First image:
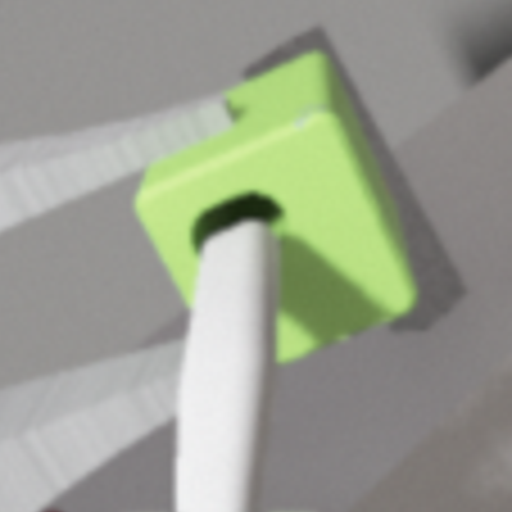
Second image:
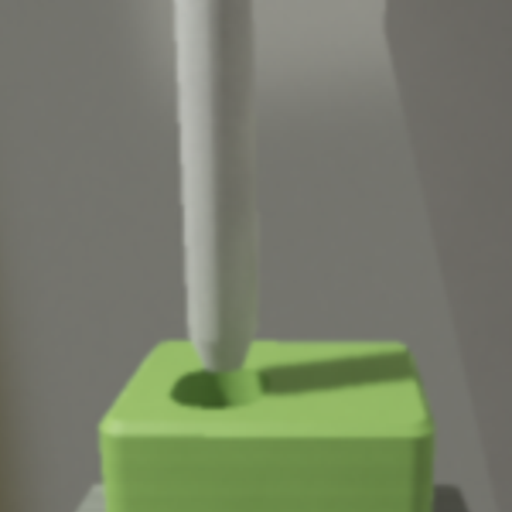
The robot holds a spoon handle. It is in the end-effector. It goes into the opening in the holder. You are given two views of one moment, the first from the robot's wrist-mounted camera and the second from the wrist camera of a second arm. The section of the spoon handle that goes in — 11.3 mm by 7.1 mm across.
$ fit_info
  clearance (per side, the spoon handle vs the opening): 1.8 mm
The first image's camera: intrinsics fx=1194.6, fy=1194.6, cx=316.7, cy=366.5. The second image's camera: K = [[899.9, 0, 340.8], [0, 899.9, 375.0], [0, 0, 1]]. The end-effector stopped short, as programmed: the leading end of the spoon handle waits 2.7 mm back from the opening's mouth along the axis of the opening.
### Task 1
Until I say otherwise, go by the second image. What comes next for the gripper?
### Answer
It's lined up and straight, so push it straight in.
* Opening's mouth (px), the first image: [239, 231]
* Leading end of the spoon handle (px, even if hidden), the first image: [241, 241]
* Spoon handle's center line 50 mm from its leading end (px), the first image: [226, 413]
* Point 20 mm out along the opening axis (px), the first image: [233, 286]
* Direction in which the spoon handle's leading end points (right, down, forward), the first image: [-0.02, -0.46, 0.89]
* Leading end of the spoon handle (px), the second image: [225, 362]
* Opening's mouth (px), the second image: [220, 386]
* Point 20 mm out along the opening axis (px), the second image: [214, 204]
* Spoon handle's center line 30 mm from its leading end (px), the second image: [217, 75]
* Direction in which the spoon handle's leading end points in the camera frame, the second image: [-0.01, 0.95, 0.30]
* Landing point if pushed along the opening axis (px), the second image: [226, 386]
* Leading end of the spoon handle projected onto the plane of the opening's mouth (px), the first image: [242, 234]
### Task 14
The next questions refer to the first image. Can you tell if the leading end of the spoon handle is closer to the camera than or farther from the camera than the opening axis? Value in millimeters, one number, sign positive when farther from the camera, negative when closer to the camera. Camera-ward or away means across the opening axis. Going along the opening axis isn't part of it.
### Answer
0
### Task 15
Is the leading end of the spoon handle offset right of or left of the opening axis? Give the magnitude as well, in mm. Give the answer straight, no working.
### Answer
0 mm
